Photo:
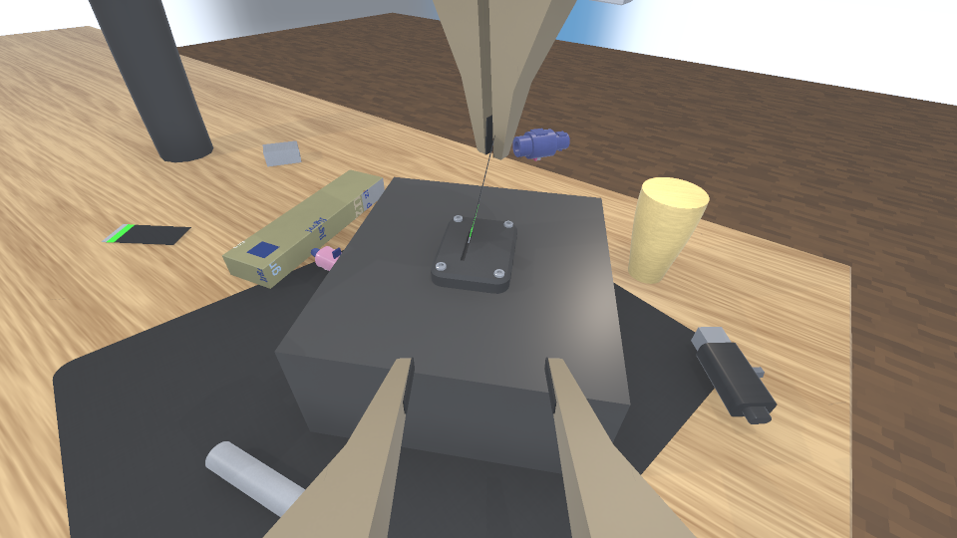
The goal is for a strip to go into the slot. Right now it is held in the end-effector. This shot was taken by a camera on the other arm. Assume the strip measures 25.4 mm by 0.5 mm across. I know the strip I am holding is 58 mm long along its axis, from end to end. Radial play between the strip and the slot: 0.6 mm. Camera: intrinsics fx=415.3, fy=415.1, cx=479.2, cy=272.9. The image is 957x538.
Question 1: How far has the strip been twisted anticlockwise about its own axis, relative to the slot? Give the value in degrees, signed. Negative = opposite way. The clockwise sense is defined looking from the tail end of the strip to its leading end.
1

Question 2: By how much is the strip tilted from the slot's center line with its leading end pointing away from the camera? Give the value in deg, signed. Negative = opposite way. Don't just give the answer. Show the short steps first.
If it were straight, the strip would be seen about 56° from end-on
It's seen about 55° from end-on
Its tail end leans 56 - 55 = 1° nearer to the camera, so its leading end points further from the camera
Answer: 1

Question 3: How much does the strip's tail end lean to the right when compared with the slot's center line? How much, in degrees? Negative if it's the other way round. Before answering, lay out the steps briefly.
Leading end at (471, 229)
50 mm back along its center line: (492, 146)
If it were straight, that would be at (473, 143)
The difference has a component of 18.5 px to the right
At about 2.08 px/mm, that's 18.5 / 2.08 = 8.9 mm
Its tail end leans asin(8.9 / 50) = 10° that way, so its leading end points to the left
Answer: 10

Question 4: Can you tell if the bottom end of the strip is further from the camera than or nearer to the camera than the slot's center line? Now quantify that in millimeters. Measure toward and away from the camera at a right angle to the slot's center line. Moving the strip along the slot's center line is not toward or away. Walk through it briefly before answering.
Leading end at (471, 229), slot at (466, 245)
Gap along the axis ≈ 0.2 mm
Pushed straight in, it lands at (471, 230)
Its miss has a component of 15.1 px further from the camera
Scale that way ≈ 1.05 px/mm
Offset = 15.1 / 1.05 = 14.4 mm
Answer: further, 14.4 mm

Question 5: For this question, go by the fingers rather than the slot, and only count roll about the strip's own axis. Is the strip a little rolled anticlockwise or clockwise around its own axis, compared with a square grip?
anticlockwise
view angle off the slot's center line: 54°
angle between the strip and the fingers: 11°
